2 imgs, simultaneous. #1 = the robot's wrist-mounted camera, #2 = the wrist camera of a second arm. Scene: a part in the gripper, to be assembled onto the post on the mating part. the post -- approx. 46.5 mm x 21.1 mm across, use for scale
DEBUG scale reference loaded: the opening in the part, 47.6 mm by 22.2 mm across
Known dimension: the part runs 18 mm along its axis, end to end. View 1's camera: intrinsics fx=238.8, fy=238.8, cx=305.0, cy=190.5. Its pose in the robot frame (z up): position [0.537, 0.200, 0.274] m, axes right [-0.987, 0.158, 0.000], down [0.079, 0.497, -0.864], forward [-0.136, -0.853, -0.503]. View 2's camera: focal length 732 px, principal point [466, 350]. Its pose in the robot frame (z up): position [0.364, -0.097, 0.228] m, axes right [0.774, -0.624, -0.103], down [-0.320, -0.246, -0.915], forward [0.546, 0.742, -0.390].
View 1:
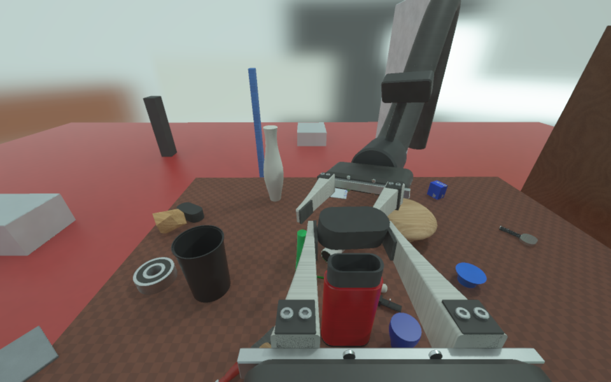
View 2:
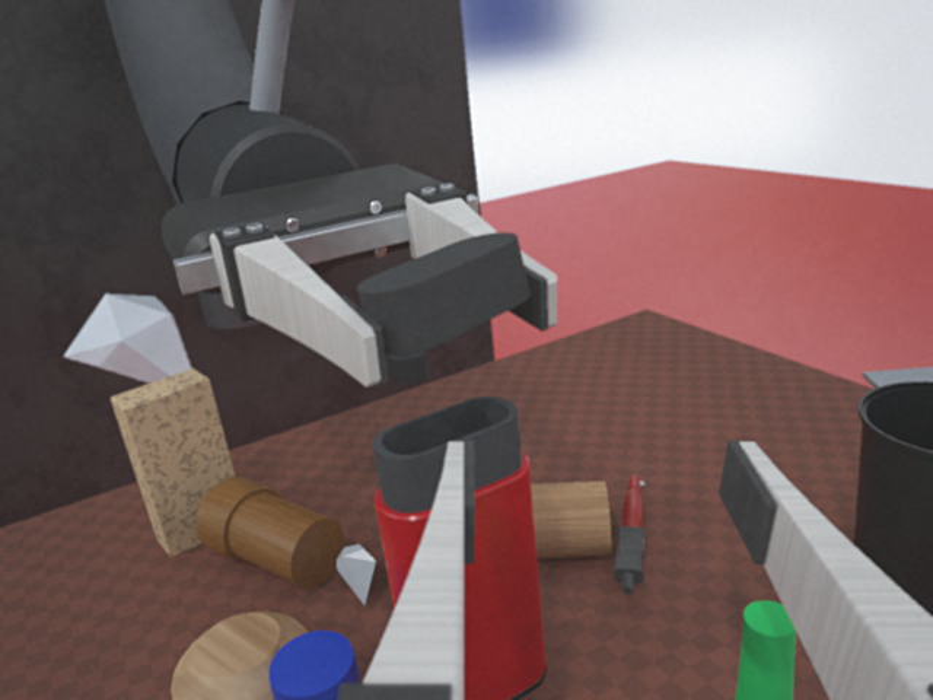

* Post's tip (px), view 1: [355, 262]
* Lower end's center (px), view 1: [349, 235]
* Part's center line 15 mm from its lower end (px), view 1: [353, 221]
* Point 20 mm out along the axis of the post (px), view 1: [358, 244]
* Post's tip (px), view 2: [446, 425]
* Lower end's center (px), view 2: [454, 319]
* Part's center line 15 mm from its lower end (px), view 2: [441, 271]
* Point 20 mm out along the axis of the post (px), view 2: [438, 365]
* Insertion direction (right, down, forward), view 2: [0.10, 0.91, 0.39]
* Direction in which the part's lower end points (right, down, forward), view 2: [0.24, 0.91, 0.34]
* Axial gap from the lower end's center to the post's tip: 31.3 mm
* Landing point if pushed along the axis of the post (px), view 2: [465, 413]
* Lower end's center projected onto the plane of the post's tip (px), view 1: [346, 265]

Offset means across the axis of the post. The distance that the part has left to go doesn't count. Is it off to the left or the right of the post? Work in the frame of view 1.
left

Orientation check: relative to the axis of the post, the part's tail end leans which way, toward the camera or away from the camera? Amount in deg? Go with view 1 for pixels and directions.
Toward, 5 degrees

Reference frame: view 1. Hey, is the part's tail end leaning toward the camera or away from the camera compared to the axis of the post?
Toward

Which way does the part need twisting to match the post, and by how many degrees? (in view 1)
Clockwise, 9°

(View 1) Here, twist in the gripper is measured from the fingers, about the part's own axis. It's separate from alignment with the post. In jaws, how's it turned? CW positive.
-8°

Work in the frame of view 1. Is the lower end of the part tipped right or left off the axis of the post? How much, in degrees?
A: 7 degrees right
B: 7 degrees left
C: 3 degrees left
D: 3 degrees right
B

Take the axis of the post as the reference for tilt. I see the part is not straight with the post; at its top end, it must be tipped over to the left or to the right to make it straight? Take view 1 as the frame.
It must be tipped to the left.

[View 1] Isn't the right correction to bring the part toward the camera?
No

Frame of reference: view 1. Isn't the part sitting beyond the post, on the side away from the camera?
No

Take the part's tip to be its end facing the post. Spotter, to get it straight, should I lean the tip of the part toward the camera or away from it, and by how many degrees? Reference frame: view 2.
Away from the camera, 3°
